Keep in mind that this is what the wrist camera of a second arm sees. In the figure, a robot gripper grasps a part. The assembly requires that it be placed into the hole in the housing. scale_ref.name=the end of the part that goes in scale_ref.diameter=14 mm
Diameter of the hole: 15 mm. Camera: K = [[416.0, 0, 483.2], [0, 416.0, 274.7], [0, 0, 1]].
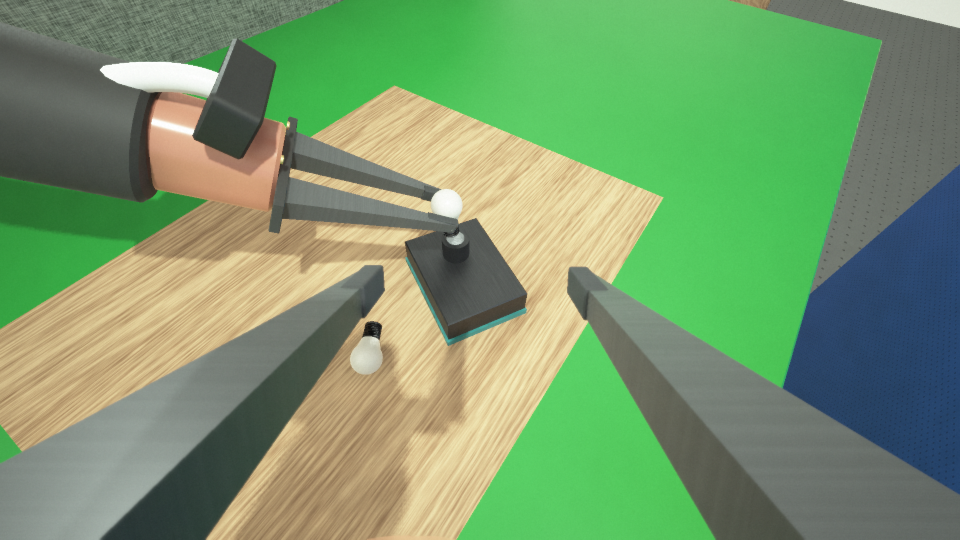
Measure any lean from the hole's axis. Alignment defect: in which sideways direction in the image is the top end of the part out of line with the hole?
Left
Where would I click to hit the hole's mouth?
[455, 238]
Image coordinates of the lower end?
[451, 231]
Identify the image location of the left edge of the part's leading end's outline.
[442, 232]
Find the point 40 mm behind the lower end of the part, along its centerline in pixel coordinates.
[444, 194]
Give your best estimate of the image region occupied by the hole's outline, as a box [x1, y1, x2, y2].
[446, 231, 464, 244]
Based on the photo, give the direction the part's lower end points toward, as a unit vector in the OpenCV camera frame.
[0.05, 0.60, 0.80]
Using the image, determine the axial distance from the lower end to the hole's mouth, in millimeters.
9.4 mm
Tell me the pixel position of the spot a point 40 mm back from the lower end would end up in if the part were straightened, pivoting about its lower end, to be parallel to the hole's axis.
[449, 194]
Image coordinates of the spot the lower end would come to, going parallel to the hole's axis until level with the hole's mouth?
[451, 239]
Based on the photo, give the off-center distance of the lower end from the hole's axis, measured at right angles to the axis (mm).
3.8 mm
